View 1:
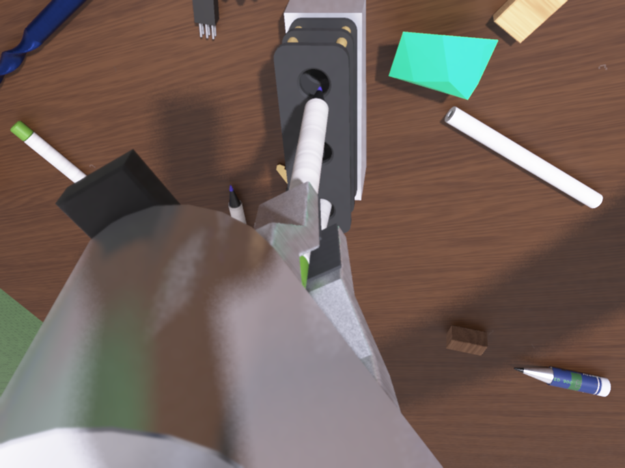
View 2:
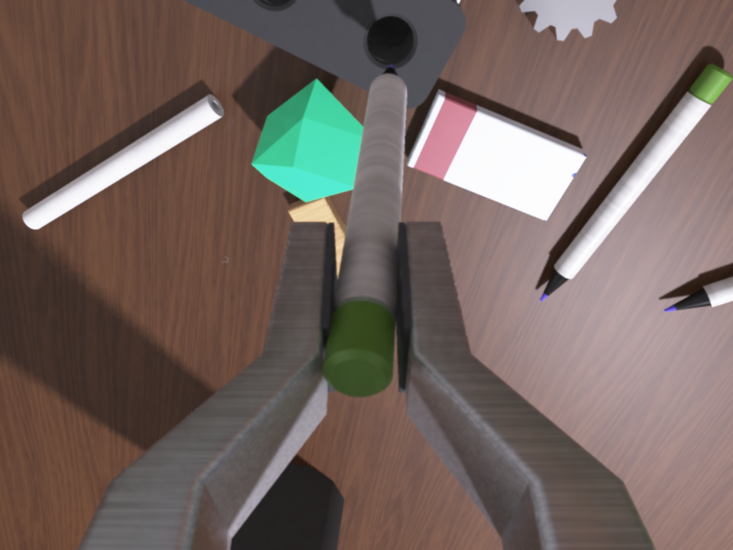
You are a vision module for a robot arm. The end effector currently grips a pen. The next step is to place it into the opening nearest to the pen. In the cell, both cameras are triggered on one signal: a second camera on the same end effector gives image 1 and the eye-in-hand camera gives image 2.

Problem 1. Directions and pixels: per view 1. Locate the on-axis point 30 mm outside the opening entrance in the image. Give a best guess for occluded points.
(301, 115)

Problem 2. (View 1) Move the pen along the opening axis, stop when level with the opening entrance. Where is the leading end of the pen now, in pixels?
(322, 80)

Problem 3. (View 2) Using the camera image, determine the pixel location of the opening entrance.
(390, 42)

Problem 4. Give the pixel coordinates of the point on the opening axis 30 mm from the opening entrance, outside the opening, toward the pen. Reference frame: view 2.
(394, 74)

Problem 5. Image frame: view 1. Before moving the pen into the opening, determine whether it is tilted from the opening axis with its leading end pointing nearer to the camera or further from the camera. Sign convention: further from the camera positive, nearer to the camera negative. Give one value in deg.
0

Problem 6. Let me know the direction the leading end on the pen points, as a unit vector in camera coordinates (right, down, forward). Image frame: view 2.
[0.07, -0.64, 0.77]

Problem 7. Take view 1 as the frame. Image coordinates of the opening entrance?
(313, 84)

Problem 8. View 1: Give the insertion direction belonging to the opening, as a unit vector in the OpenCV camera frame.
[0.17, -0.66, 0.73]

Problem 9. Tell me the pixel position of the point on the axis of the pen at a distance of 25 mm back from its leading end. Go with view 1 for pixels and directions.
(315, 116)

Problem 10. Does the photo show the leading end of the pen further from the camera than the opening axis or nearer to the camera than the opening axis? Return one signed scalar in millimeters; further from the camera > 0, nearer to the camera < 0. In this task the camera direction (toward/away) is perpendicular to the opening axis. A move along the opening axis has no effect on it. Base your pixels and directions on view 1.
-4

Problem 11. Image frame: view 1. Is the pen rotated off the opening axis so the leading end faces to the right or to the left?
left

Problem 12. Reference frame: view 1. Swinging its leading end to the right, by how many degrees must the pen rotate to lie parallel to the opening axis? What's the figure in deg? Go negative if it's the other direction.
5

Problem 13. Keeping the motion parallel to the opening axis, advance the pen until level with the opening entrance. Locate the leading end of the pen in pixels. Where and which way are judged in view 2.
(390, 58)

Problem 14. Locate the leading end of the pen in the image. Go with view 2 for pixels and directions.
(391, 66)

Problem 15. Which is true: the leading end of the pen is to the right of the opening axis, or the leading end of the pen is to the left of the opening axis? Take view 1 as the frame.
right

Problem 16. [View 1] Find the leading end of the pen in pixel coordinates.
(320, 87)

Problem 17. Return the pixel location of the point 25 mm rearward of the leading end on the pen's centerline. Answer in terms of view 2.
(387, 101)
